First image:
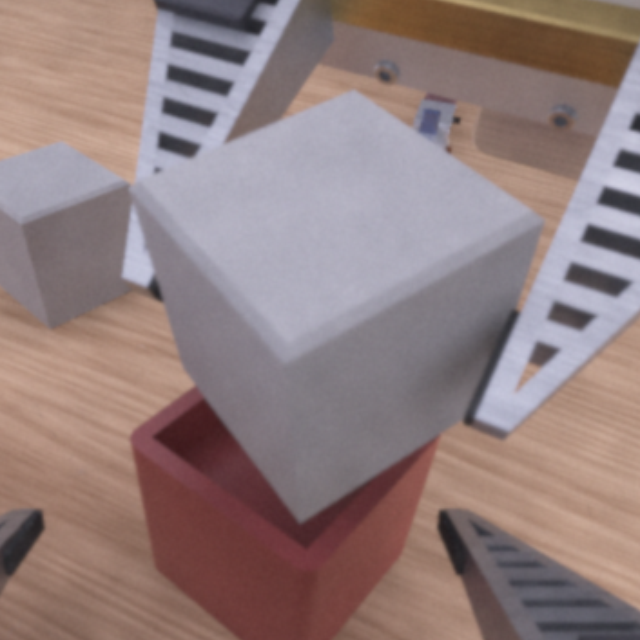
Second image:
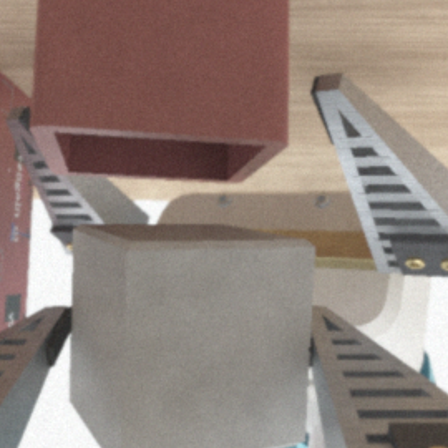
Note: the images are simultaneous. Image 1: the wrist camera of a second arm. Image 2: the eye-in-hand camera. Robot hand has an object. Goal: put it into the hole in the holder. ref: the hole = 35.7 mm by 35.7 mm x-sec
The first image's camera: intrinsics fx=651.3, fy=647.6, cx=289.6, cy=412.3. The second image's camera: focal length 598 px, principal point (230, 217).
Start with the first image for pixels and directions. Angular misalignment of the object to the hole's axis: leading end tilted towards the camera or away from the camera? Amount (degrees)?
8.9 degrees away

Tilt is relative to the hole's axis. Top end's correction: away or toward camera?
away

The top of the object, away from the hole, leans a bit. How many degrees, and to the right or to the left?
5.2° to the left

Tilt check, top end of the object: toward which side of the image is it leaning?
Left

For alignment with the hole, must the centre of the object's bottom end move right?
no

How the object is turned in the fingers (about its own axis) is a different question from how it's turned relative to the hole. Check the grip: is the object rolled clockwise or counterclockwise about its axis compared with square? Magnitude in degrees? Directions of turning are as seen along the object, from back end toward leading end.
28.0 degrees clockwise

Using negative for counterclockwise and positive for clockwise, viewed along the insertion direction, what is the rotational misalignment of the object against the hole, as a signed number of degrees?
+17.0°

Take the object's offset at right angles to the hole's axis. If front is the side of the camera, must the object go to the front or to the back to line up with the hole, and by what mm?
To the back, 2.5 mm.

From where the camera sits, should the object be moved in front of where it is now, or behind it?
behind
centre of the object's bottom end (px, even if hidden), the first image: (328, 390)
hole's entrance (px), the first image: (290, 431)
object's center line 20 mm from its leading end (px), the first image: (327, 305)
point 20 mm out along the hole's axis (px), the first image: (296, 349)
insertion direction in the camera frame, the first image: [-0.05, 0.69, 0.73]
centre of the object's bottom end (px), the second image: (186, 231)
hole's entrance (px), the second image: (156, 160)
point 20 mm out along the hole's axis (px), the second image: (152, 262)
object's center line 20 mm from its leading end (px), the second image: (182, 332)
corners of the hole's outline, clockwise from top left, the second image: (53, 131), (267, 145), (227, 180), (68, 172)
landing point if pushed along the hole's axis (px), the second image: (188, 161)
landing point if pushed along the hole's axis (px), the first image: (321, 444)

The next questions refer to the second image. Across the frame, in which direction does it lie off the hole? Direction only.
right
